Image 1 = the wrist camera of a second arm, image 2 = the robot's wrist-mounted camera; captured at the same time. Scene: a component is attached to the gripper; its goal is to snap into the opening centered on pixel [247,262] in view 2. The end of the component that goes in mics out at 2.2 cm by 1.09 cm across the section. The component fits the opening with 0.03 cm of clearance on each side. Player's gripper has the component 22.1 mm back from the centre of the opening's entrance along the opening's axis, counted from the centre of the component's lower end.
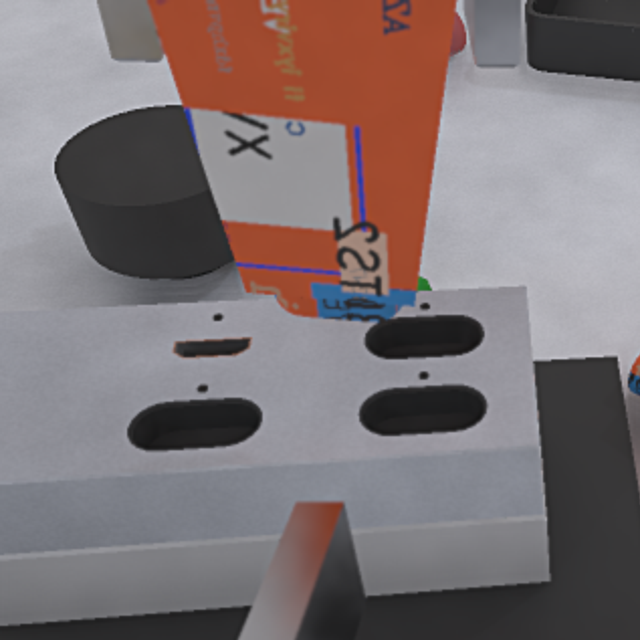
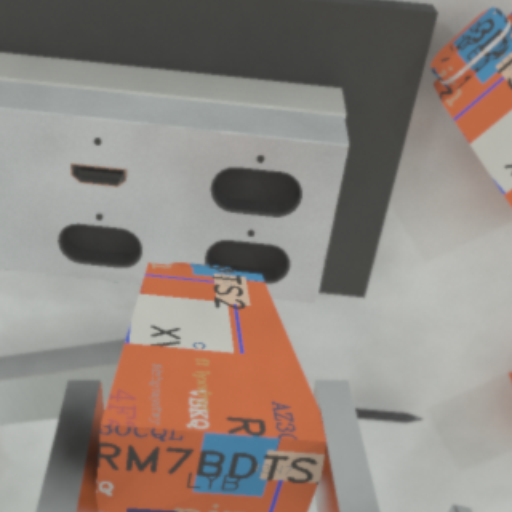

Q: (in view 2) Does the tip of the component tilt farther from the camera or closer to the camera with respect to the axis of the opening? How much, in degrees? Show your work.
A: Tip at (199, 282)
50 mm back along its center line: (206, 422)
If it were straight, that would be at (176, 418)
The difference has a component of 1.9 px farther from the camera
At about 3.67 px/mm, that's 1.9 / 3.67 = 0.5 mm
Its rear end leans asin(0.5 / 50) = 1° that way, so its tip points closer to the camera
So: closer, 1°
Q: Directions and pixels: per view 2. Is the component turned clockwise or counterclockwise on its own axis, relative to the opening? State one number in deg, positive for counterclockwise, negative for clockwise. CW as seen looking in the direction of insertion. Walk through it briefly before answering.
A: Across its tip, its midline runs from (158, 277) to (240, 286)
Matched to the opening, that would run from (158, 280) to (240, 283)
So it's rolled about 4° clockwise
So: -4
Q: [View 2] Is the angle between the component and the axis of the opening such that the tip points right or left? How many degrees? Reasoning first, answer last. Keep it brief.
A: Tip at (199, 282)
50 mm back along its center line: (206, 422)
If it were straight, that would be at (176, 418)
The difference has a component of 29.9 px right
At about 5.06 px/mm, that's 29.9 / 5.06 = 5.9 mm
Its rear end leans asin(5.9 / 50) = 7° that way, so its tip points left
So: left, 7°
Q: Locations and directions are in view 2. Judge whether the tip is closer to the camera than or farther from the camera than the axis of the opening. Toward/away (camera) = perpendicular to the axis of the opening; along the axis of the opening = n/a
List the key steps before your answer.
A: View 2: tip at (199, 282), opening at (247, 262)
View 1: tip at (340, 300), opening at (423, 409)
Let g be the gap along the axis, d the offset away from view 2's camera, and s the offset to the right in view 2
s ≈ -11.9 mm
In view 2 it looks 5.7 mm out along the axis: 0.51 g + 0.86 d + 0.05 s = 5.7
In view 1 it looks 21.1 mm out along the axis: 0.72 g - 0.69 d - 0.1 s = 21.1
Solving: g = 22.1 mm, d = -5.8 mm
So: closer
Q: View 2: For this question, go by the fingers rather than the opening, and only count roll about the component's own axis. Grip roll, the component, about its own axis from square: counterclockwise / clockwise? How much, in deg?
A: clockwise, 8°
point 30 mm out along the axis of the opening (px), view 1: (401, 281)
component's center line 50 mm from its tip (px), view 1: (319, 21)
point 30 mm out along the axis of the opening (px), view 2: (242, 324)
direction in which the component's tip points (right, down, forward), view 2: [-0.03, -0.65, 0.76]
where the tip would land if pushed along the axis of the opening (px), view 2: (207, 239)
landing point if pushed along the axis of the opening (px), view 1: (361, 391)
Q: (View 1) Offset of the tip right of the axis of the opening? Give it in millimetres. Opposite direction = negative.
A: -10.6
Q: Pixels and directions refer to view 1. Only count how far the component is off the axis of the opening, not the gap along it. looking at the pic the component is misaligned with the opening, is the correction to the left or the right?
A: to the right
